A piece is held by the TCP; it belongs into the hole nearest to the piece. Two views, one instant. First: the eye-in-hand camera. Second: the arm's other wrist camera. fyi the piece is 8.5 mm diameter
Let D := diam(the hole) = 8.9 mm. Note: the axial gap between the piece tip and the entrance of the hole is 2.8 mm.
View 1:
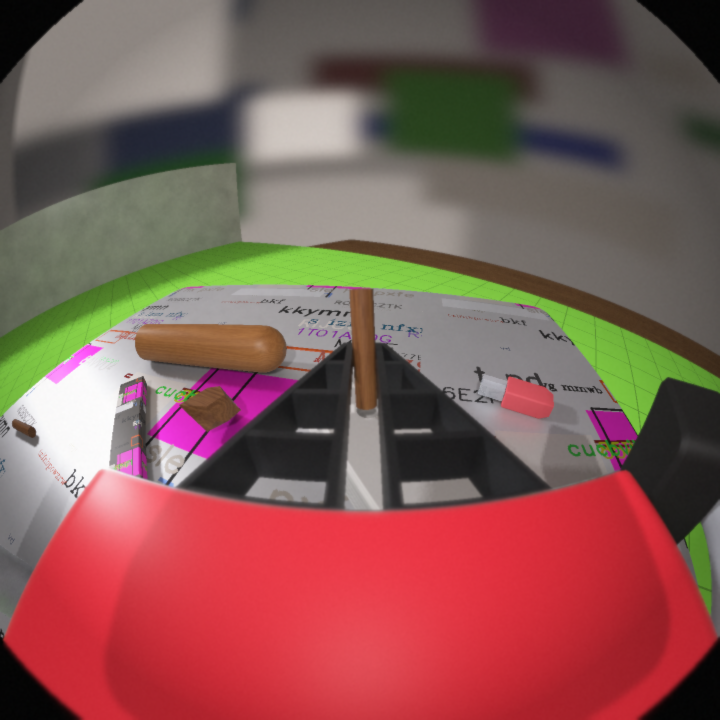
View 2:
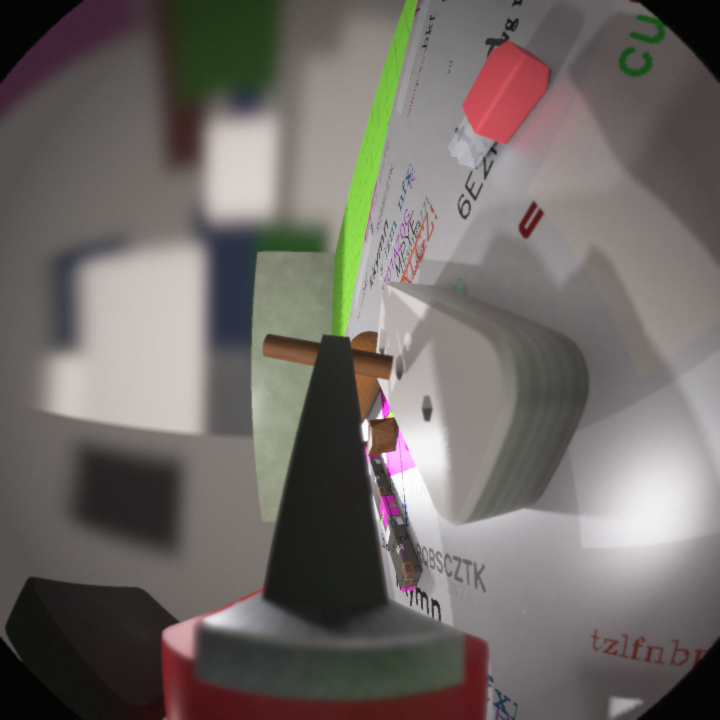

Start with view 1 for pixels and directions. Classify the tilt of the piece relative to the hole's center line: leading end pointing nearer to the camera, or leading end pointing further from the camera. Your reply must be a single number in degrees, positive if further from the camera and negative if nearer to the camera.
-14.2
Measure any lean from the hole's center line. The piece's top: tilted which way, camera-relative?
Away from the camera.
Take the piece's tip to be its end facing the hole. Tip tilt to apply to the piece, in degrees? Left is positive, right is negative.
+2.7°
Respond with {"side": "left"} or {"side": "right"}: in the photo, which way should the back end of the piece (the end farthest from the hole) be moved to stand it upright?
{"side": "right"}
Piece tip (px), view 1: [366, 405]
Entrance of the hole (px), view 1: [368, 410]
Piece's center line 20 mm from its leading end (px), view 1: [364, 356]
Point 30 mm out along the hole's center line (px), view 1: [368, 344]
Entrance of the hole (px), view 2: [399, 366]
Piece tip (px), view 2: [391, 367]
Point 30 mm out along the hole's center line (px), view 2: [311, 365]
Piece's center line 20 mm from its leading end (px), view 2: [334, 357]
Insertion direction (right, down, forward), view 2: [0.99, 0.02, 0.15]
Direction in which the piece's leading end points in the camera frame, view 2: [0.98, 0.18, -0.04]
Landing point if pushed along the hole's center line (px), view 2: [398, 368]
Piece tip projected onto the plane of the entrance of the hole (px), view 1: [366, 410]
